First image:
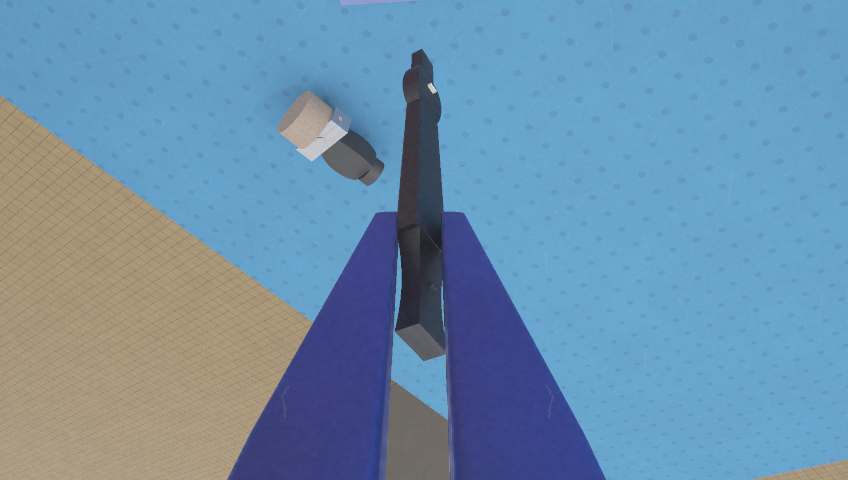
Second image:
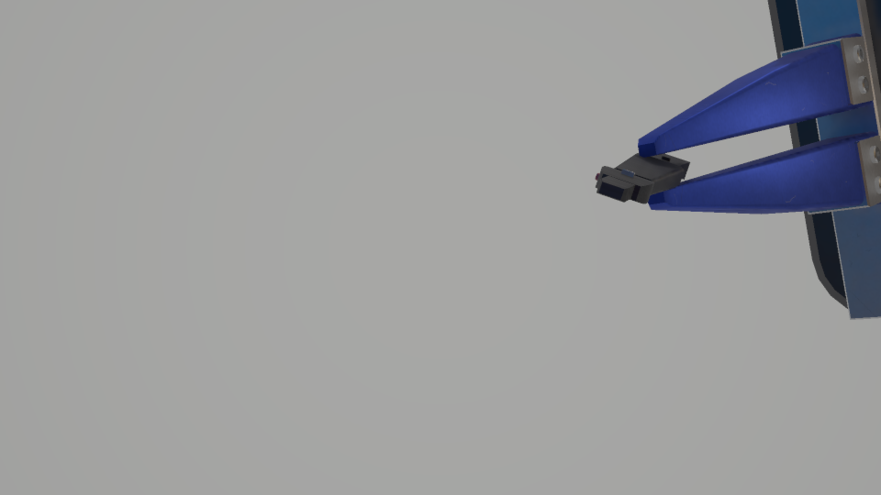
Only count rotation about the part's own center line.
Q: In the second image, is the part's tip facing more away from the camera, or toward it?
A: toward
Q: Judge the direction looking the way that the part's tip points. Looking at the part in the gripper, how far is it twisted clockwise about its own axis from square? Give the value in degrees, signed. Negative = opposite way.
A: -29
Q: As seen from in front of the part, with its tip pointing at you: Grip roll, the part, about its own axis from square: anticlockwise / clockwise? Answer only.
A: clockwise
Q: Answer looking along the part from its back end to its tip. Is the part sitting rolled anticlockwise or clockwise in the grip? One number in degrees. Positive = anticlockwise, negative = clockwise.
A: 29
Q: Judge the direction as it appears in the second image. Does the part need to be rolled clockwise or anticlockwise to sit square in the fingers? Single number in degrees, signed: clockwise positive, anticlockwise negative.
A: -29
